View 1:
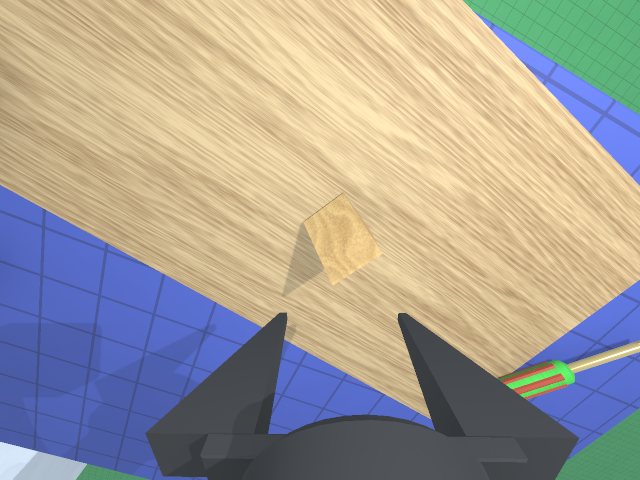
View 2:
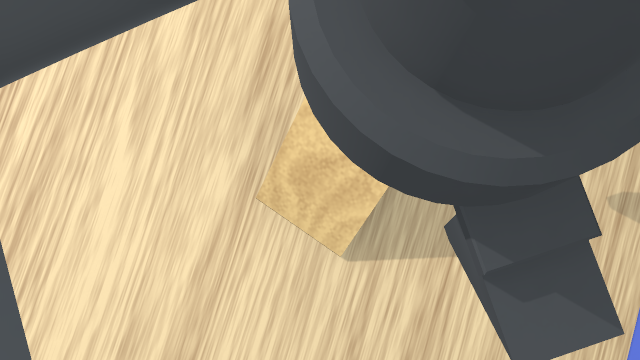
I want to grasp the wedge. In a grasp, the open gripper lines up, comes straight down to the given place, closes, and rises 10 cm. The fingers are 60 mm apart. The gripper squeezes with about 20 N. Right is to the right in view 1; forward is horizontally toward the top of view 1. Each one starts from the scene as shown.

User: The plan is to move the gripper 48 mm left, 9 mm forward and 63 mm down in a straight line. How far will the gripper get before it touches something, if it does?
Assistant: About 41 mm

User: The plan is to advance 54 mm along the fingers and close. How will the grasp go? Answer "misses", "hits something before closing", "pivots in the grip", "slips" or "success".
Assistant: slips
